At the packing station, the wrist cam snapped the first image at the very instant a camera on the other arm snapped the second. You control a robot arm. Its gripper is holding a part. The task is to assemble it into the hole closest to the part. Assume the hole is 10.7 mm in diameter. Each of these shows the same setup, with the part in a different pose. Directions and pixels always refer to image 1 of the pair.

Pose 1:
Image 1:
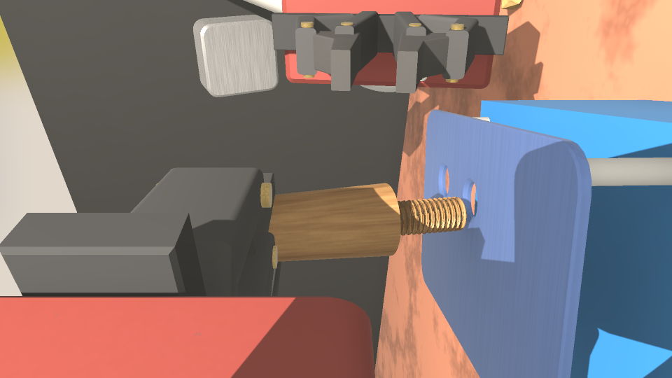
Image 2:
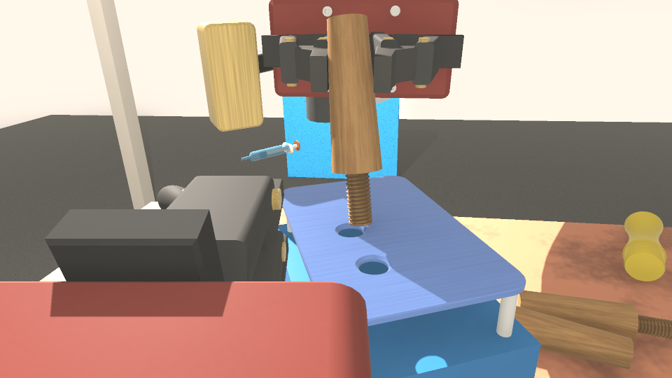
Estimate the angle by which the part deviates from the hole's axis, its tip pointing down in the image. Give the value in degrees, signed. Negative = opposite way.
-3
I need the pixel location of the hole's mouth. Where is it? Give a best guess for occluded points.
(469, 200)
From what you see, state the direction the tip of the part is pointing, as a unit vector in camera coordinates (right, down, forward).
[0.97, -0.06, 0.25]
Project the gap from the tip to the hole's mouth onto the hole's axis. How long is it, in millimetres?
2.7 mm

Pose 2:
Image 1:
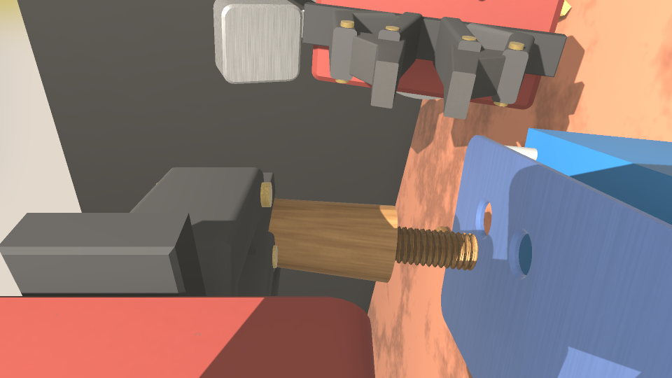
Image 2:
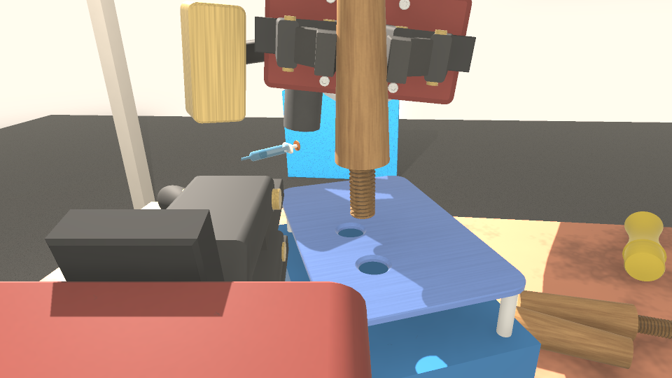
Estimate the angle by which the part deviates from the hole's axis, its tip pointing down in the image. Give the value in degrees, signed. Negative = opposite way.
+1
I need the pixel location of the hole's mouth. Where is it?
(519, 253)
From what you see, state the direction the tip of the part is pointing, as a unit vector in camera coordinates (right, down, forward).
[0.99, 0.11, 0.05]
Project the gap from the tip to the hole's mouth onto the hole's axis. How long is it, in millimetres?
9.7 mm

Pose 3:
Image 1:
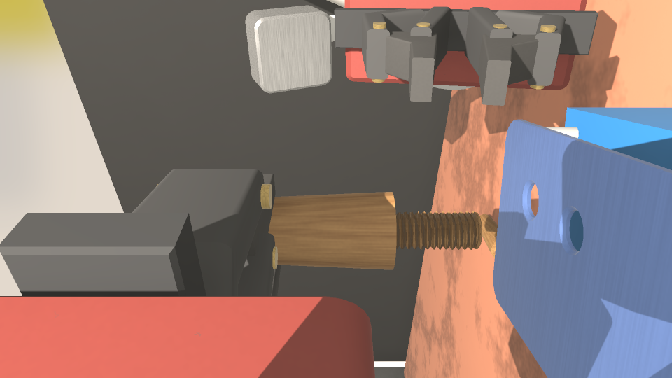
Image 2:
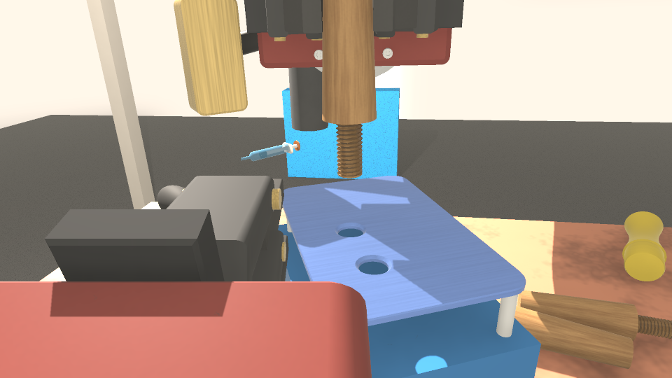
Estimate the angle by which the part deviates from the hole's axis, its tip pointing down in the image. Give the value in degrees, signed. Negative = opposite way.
0
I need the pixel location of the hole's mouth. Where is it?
(570, 230)
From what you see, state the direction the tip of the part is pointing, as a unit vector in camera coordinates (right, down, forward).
[1.00, 0.00, 0.00]
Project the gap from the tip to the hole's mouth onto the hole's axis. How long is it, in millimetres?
24.2 mm

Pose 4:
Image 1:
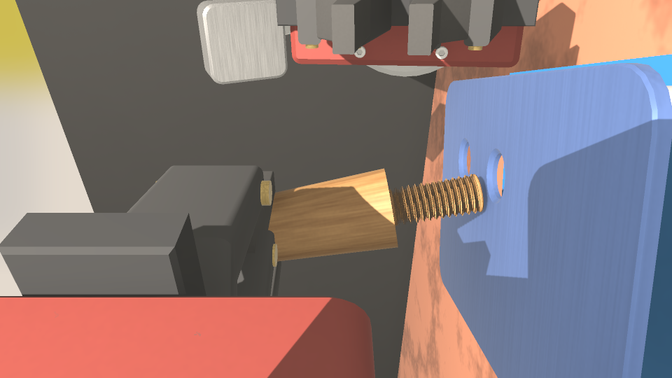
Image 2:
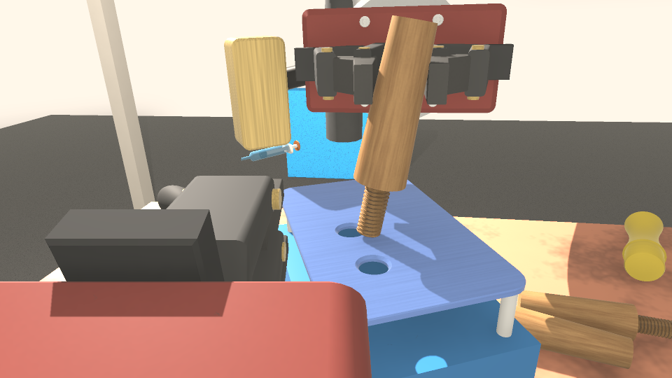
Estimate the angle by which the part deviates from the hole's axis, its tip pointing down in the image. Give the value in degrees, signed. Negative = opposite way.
-10
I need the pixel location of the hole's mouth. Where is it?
(495, 176)
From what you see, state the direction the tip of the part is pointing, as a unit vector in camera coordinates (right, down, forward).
[0.98, -0.17, -0.08]
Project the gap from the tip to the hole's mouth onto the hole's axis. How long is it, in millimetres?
1.6 mm

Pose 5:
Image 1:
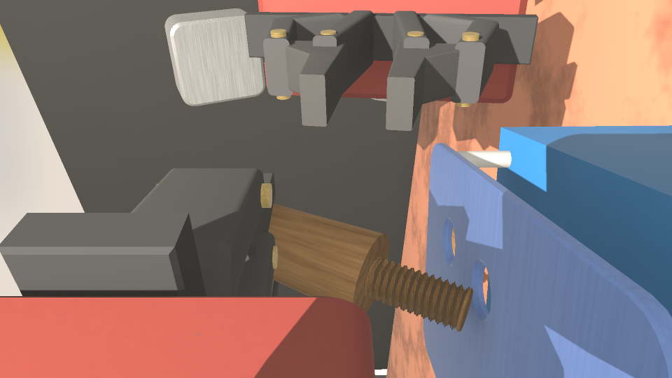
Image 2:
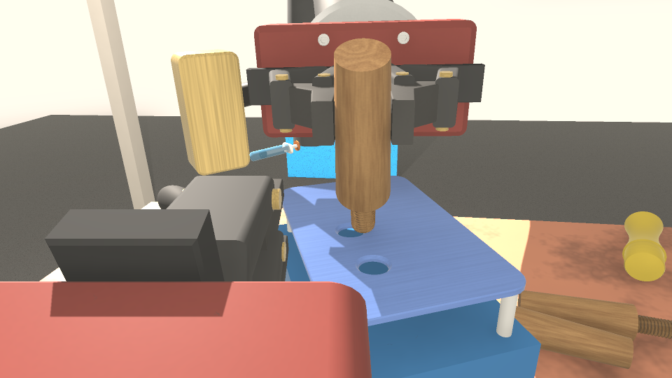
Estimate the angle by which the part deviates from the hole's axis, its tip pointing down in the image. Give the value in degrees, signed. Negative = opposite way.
+21
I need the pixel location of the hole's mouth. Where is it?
(480, 289)
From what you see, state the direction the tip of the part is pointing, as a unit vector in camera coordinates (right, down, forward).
[0.88, 0.26, -0.39]
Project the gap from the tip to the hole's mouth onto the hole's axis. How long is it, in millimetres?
2.4 mm

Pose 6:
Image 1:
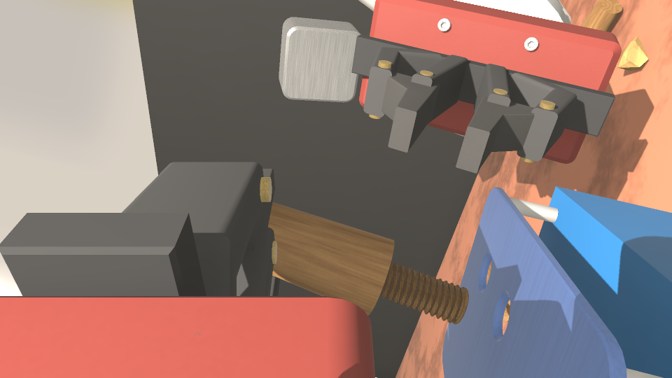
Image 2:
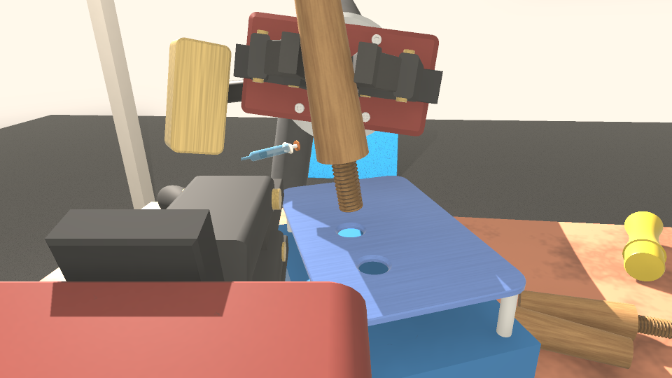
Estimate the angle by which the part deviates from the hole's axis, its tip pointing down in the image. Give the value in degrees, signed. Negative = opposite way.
+6
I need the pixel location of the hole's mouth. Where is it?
(501, 315)
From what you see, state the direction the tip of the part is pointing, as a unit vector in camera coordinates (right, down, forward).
[0.94, 0.34, -0.01]
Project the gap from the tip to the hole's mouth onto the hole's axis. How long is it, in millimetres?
10.1 mm
